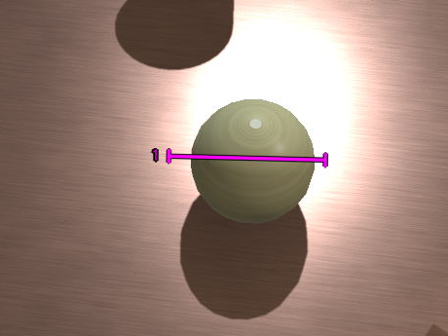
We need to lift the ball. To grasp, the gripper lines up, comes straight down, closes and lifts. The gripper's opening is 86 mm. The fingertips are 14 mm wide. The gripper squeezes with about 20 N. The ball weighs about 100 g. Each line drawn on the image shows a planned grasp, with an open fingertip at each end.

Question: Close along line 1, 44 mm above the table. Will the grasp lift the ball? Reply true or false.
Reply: true
